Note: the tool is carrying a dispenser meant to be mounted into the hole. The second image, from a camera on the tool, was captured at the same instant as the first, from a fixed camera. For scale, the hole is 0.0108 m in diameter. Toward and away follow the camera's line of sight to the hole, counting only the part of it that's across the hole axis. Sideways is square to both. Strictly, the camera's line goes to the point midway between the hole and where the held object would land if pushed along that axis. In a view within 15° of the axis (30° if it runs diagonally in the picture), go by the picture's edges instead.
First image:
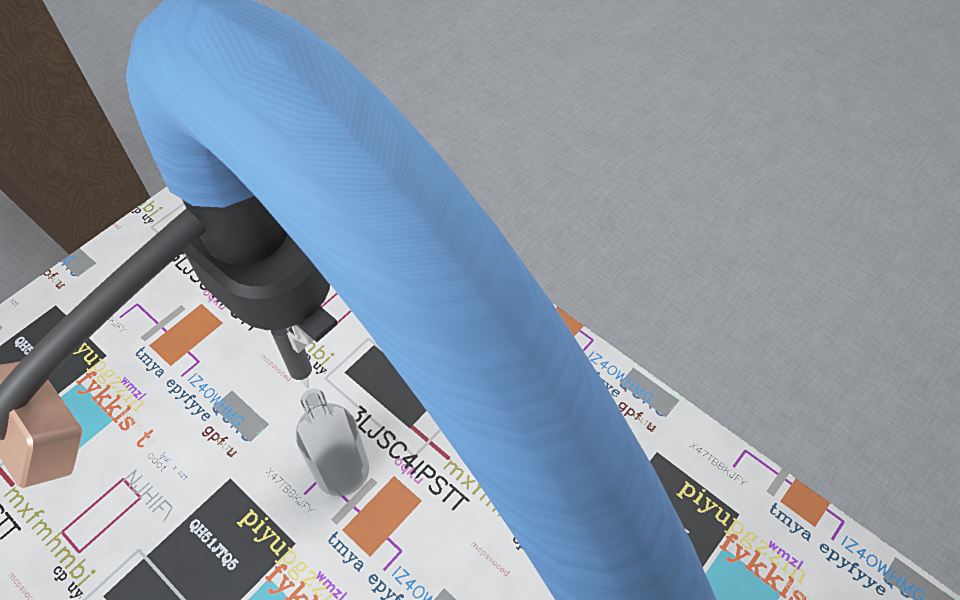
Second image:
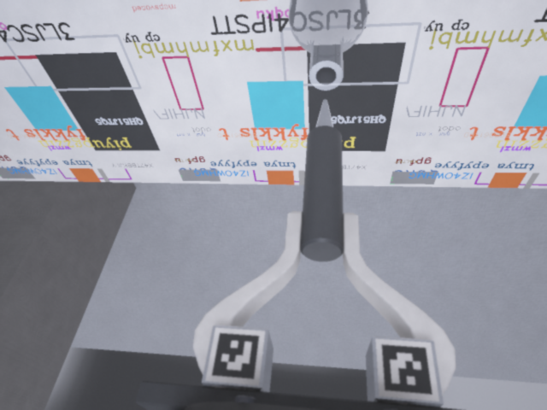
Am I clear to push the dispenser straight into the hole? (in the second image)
Yes. It's lined up and straight, so guide it straight in.
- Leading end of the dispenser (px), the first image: x=307, y=387
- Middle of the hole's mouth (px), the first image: x=312, y=399
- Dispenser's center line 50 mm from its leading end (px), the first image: x=294, y=354
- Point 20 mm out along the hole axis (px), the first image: x=308, y=387
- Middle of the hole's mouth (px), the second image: x=326, y=76
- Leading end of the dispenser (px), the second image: x=325, y=101
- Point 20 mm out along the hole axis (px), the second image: x=325, y=99
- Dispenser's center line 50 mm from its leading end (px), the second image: x=323, y=176
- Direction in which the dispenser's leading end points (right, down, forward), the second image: [0.10, -0.79, 0.61]
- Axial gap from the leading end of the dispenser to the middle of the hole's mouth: 21.2 mm
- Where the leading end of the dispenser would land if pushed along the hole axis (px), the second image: x=325, y=75
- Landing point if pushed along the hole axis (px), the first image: x=312, y=399
